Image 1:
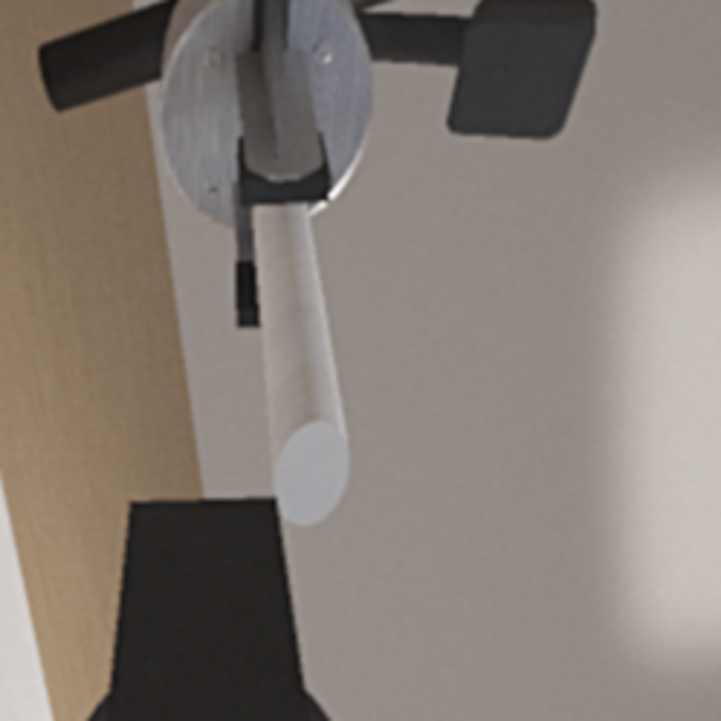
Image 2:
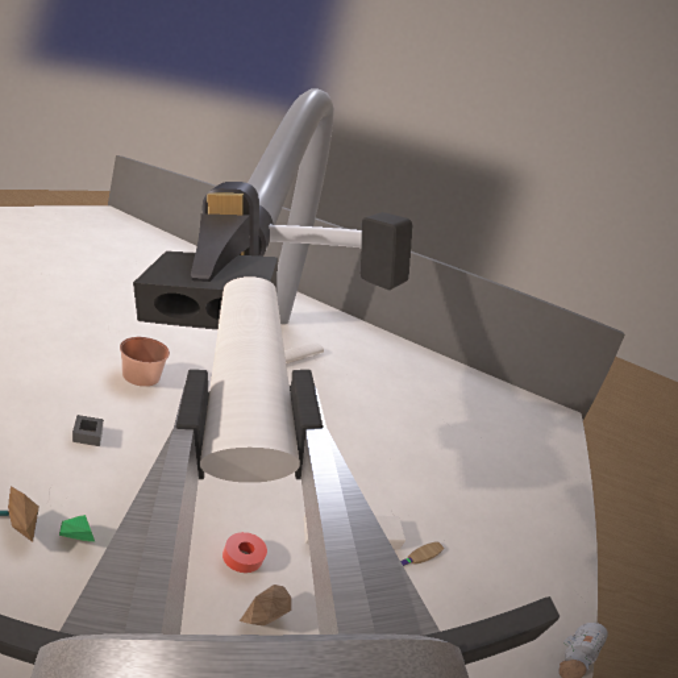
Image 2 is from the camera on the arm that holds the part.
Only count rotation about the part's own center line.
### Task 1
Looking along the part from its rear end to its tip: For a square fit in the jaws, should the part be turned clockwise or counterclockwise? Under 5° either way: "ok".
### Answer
ok
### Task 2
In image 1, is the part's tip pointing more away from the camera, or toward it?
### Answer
Toward
